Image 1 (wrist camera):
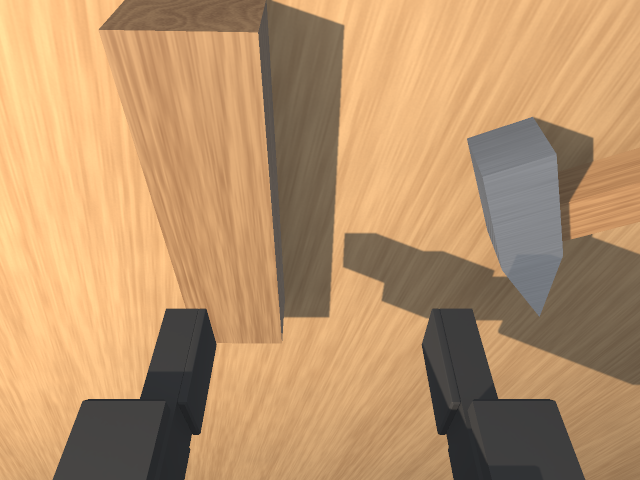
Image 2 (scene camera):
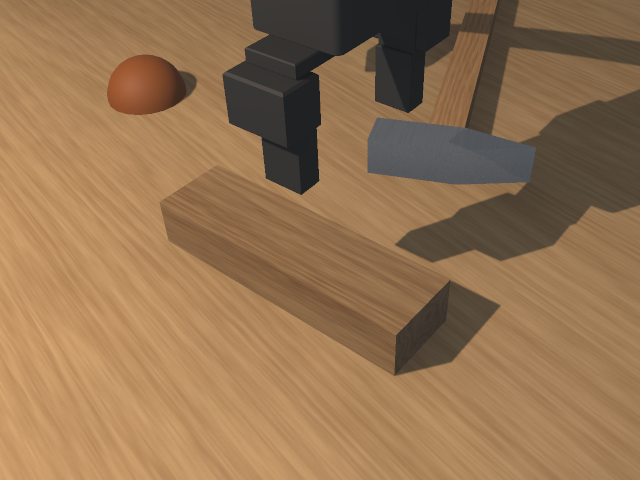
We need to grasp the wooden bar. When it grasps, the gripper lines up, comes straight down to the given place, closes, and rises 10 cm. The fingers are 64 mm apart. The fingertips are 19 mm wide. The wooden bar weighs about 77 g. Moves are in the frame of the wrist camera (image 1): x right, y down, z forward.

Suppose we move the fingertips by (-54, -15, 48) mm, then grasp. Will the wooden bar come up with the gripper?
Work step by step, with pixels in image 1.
Open fingertips: (107, 267) and (266, 267)
Their height above the table: 15 mm
Way in: a finger hits the wooden bar at (267, 270).
Answer: No.

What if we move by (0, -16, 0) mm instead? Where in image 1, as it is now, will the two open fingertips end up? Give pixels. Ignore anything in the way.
(212, 274) and (426, 274)
